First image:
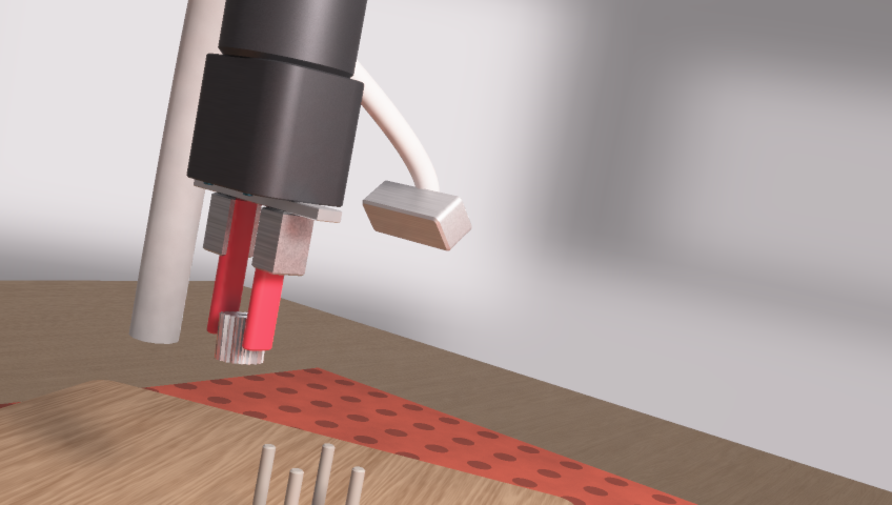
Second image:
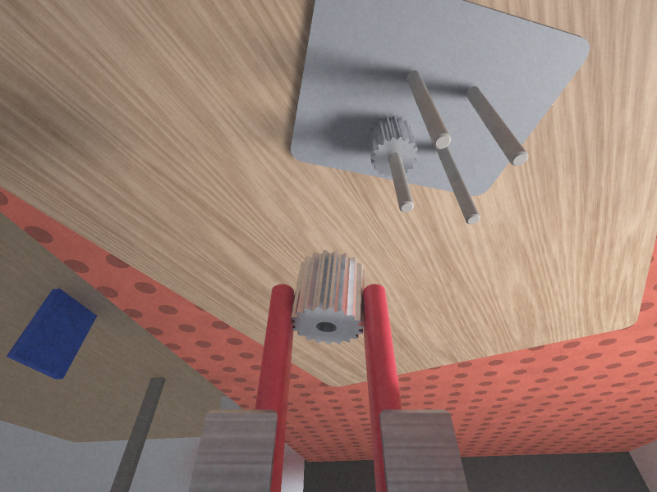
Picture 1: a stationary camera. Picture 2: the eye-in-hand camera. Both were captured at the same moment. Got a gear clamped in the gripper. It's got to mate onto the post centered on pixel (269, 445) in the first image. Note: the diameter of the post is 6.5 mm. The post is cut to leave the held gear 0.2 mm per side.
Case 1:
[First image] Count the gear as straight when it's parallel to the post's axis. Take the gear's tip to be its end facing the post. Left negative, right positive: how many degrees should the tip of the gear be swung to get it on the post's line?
-3°
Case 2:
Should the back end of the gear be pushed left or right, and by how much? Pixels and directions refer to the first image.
Right, 3°
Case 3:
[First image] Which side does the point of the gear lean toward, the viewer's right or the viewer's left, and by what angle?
The viewer's right, 3°
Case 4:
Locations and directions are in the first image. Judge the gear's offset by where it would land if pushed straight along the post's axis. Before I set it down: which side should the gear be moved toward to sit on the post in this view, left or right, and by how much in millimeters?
Right, 22.2 millimeters
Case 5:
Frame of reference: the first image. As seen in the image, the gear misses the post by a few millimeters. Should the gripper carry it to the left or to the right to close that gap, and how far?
To the right, 22.2 mm
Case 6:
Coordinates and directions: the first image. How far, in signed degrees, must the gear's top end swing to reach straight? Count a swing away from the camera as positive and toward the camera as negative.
-4°
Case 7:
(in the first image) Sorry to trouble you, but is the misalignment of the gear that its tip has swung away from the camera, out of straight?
No
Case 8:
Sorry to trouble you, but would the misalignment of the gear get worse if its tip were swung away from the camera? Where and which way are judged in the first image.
No
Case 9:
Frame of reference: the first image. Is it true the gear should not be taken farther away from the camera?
Yes
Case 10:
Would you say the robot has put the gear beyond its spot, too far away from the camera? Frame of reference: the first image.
Yes
